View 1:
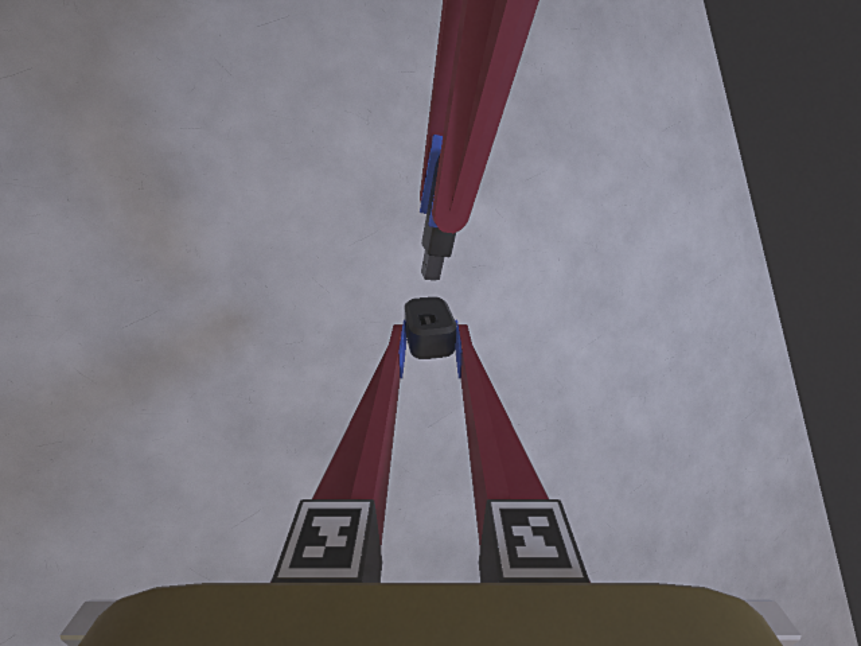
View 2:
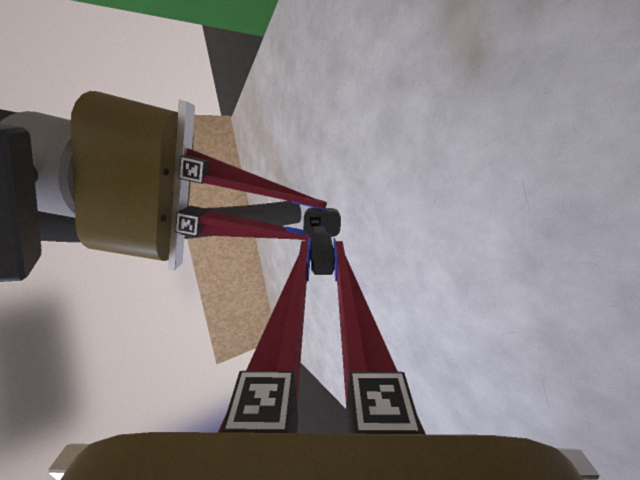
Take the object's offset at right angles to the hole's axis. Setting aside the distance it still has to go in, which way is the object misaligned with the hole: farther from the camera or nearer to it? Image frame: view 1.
Farther
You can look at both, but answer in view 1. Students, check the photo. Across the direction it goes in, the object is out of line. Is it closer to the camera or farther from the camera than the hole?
Farther
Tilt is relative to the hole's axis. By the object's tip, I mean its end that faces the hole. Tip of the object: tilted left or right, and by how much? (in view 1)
Left by 9°
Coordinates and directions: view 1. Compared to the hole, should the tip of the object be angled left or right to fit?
Right.
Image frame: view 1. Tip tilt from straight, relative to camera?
5° toward the camera.
